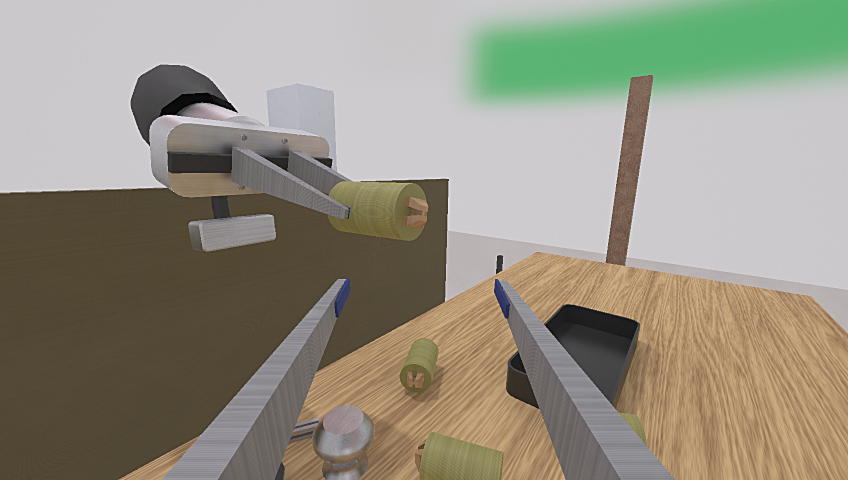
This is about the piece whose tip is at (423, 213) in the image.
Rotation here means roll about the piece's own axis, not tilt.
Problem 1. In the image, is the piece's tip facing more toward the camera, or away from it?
toward
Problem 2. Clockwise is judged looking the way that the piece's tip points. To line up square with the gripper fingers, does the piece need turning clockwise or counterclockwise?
clockwise
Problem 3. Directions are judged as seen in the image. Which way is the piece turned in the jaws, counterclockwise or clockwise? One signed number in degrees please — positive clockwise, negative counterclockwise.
12
